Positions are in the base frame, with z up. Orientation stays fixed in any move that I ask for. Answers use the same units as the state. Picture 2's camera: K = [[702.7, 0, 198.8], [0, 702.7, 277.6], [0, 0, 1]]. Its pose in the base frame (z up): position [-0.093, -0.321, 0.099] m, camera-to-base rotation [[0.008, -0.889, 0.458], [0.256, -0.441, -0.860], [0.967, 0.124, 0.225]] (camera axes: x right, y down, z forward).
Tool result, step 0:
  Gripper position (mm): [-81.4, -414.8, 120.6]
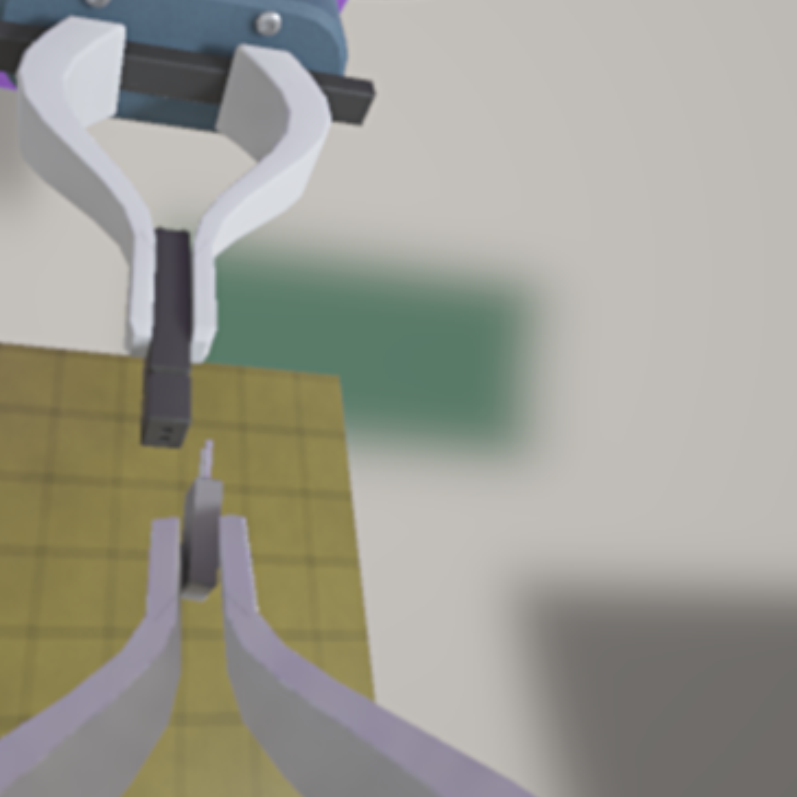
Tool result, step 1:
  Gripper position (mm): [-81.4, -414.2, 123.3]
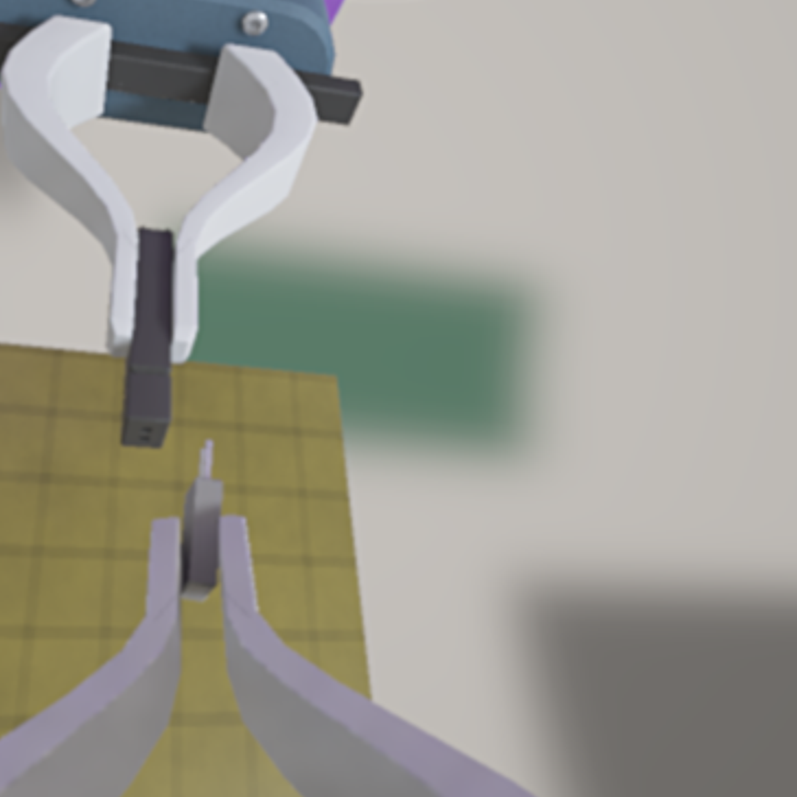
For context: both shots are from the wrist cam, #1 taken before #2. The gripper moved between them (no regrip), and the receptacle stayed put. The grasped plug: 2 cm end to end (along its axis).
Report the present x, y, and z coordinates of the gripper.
[-81.4, -414.2, 123.3]

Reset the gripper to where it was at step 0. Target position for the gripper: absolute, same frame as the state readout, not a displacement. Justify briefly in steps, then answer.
Now at [-81.4, -414.2, 123.3]
Move by [0.0, -0.6, -2.7]
x: -81.4 + 0.0 = -81.4
y: -414.2 - 0.6 = -414.8
z: 123.3 - 2.7 = 120.6
Final answer: [-81.4, -414.8, 120.6]
